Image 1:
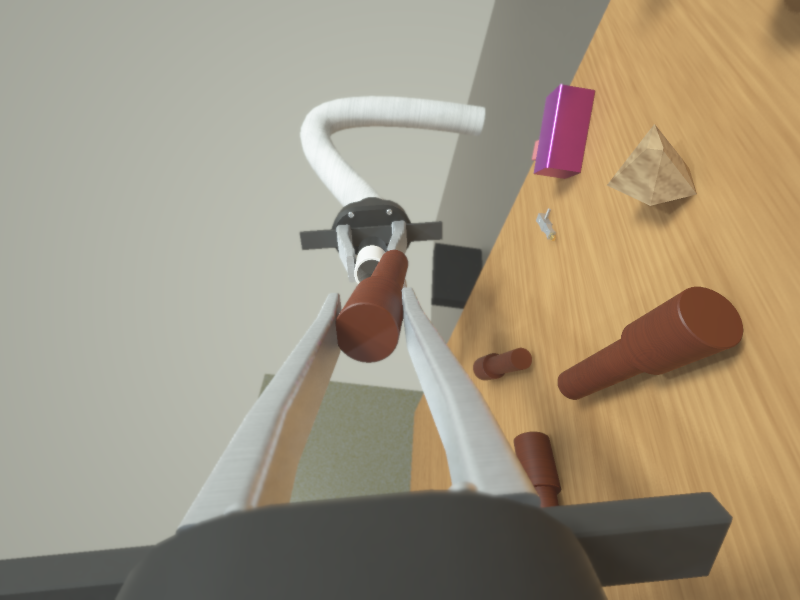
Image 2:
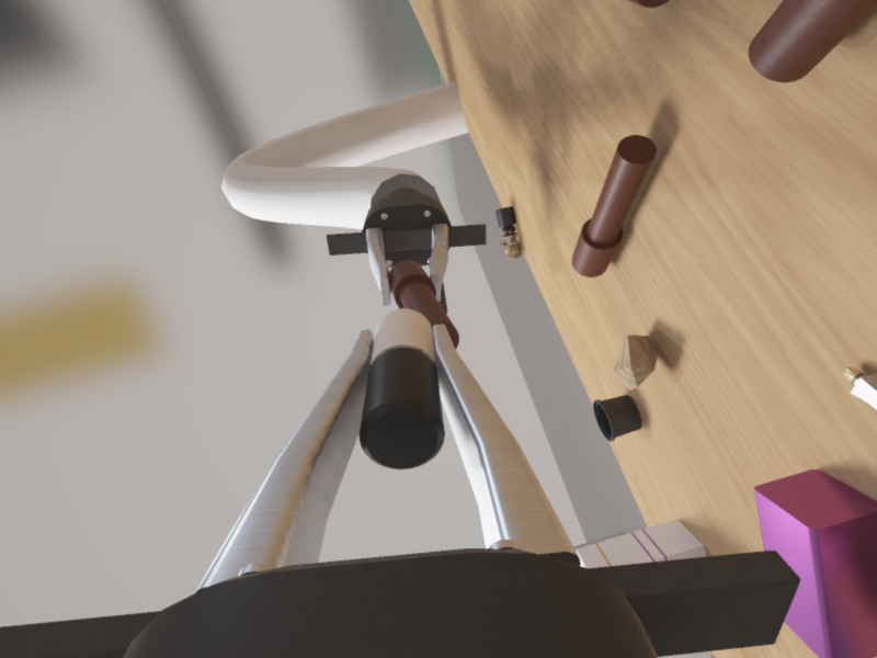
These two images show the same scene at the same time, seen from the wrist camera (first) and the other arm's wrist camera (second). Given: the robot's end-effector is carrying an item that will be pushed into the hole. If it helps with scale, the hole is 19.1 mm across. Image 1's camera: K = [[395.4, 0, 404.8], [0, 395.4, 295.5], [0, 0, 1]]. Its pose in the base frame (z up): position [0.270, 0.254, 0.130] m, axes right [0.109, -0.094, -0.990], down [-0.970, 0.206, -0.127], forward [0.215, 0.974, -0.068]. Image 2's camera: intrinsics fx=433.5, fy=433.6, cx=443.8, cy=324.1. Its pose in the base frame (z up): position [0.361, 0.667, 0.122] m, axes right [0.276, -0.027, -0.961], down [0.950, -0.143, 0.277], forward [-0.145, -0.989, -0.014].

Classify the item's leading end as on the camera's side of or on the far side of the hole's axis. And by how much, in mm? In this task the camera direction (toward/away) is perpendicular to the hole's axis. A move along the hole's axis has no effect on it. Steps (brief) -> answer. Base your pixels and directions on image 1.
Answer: Tip at (394, 263), hole at (372, 274)
Gap along the axis ≈ 10.5 mm
Pushed straight in, it lands at (393, 259)
Its miss has a component of 13.9 px towards the camera
Scale that way ≈ 1.52 px/mm
Offset = 13.9 / 1.52 = 9.1 mm
Final answer: 9.1 mm to the camera's side
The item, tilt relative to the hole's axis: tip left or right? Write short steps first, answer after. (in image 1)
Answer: Tip at (394, 263)
50 mm back along its center line: (383, 289)
If it were straight, that would be at (398, 291)
The difference has a component of 14.8 px left
At about 2.06 px/mm, that's 14.8 / 2.06 = 7.2 mm
Its tail end leans asin(7.2 / 50) = 8° that way, so its tip points right
Final answer: right
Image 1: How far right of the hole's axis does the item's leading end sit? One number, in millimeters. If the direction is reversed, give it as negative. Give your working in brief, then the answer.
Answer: Tip at (394, 263), hole at (372, 274)
Gap along the axis ≈ 10.5 mm
Pushed straight in, it lands at (393, 259)
Its miss has a component of 22.4 px right
Scale that way ≈ 1.58 px/mm
Offset = 22.4 / 1.58 = 14.2 mm
Final answer: 14.2
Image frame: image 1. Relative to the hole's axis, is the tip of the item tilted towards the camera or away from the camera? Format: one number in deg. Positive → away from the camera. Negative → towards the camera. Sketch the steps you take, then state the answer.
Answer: Tip at (394, 263)
50 mm back along its center line: (383, 289)
If it were straight, that would be at (398, 291)
The difference has a component of 2.2 px towards the camera
At about 1.94 px/mm, that's 2.2 / 1.94 = 1.1 mm
Its tail end leans asin(1.1 / 50) = 1° that way, so its tip points away from the camera
Final answer: 1
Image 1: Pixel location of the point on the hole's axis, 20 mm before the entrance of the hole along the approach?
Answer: (371, 284)
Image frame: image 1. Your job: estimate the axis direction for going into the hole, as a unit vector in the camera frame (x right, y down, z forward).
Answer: [-0.07, -0.35, 0.94]
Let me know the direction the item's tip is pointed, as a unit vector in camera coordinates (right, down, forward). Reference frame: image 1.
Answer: [0.08, -0.33, 0.94]
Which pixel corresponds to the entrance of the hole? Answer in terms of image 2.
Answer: (404, 334)
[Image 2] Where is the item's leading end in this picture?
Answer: (439, 340)
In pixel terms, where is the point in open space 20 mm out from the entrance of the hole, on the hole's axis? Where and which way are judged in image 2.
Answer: (404, 315)
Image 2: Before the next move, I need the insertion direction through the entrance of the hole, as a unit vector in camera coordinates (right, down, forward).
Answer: [0.08, 0.40, -0.91]
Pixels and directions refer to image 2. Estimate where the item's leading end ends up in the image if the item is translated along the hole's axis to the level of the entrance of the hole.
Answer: (441, 351)
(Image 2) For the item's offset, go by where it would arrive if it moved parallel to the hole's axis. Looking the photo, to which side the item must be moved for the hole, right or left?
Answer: Left
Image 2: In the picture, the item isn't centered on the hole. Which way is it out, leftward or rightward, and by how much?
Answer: Rightward, 14.4 mm
